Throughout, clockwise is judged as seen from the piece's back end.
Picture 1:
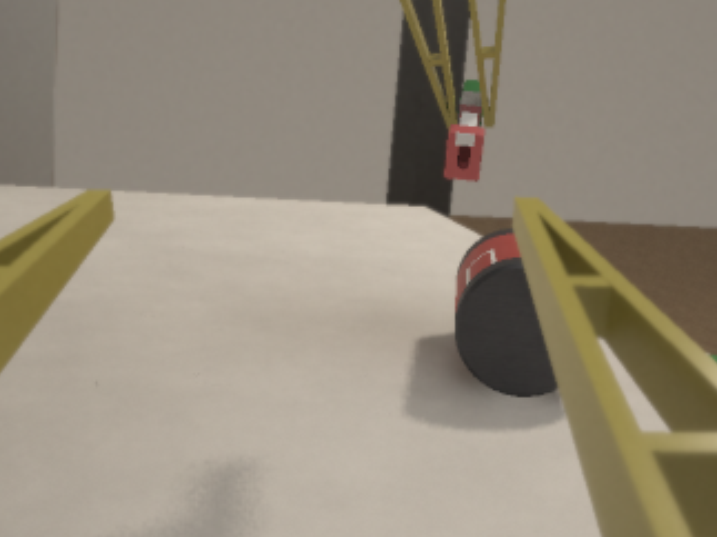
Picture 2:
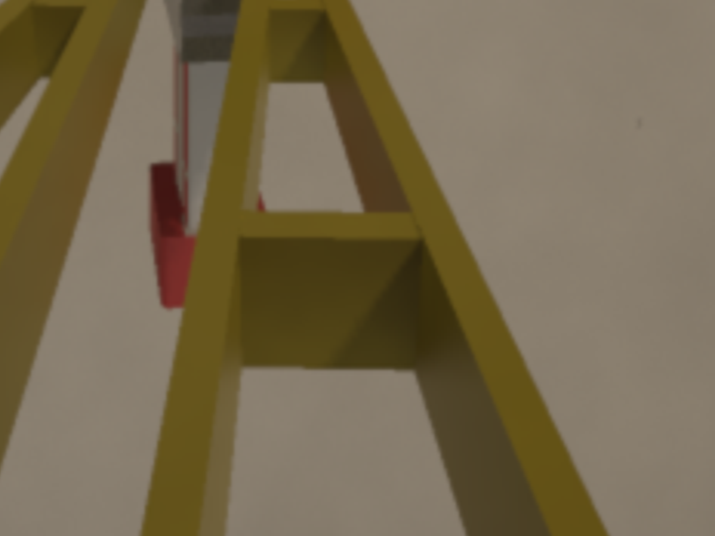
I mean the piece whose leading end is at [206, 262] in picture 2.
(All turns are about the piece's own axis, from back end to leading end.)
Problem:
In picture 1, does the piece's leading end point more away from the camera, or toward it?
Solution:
toward
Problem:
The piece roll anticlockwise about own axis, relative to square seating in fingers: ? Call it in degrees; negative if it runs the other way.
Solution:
13
